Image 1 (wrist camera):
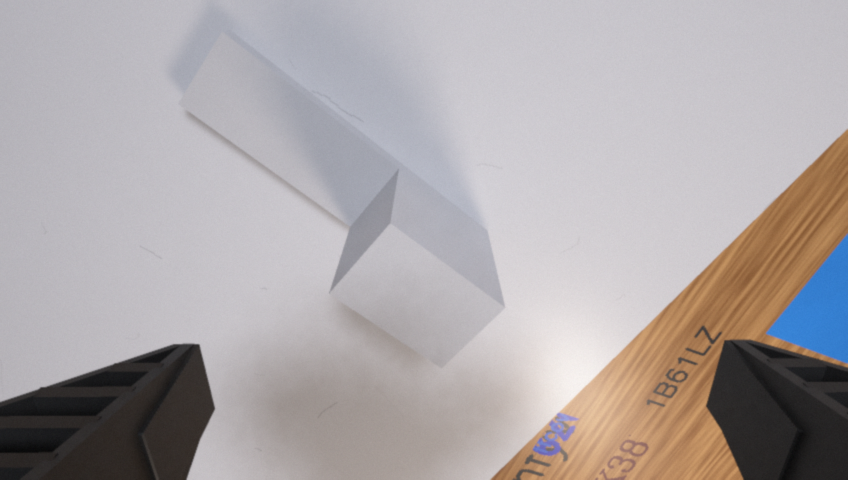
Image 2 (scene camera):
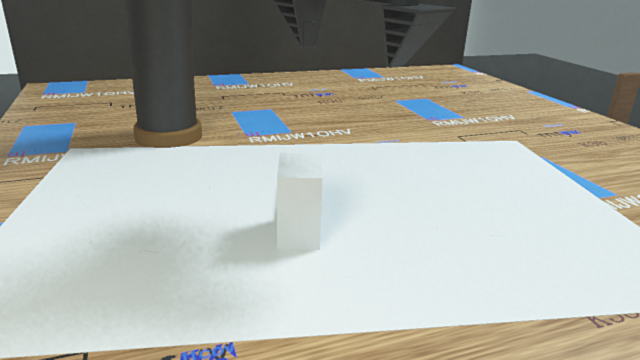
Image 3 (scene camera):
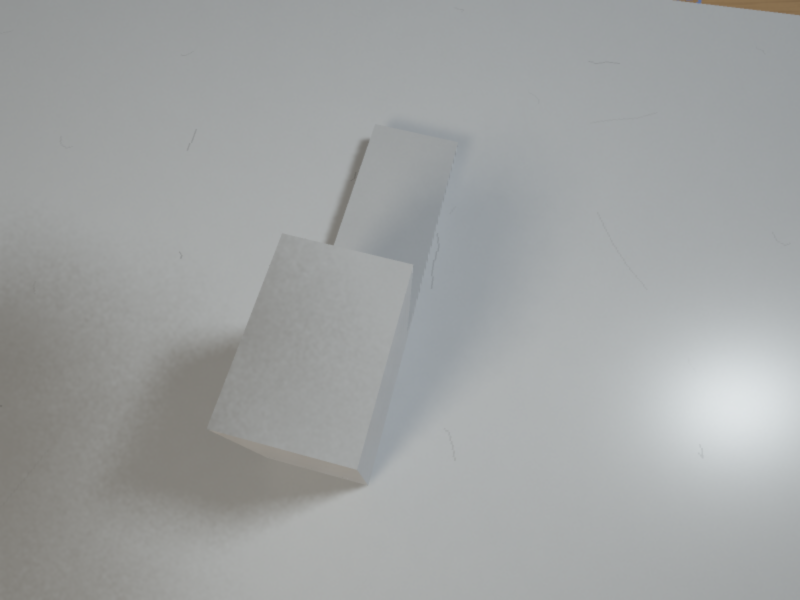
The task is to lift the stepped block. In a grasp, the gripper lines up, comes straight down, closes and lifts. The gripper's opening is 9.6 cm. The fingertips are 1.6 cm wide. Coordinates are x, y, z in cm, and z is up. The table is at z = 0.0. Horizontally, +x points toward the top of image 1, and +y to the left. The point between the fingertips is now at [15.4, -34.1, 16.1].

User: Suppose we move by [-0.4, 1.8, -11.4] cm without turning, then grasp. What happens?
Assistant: It slips out as the fingers close.

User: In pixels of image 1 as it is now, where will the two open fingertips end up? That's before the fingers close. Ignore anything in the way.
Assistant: [272, 188] and [522, 185]

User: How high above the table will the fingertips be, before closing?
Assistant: 4.7 cm

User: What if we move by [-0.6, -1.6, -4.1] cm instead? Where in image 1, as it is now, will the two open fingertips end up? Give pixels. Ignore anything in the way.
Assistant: [330, 292] and [694, 289]

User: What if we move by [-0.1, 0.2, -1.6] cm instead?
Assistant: [225, 333] and [668, 330]

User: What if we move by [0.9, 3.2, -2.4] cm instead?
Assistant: [97, 272] and [527, 268]
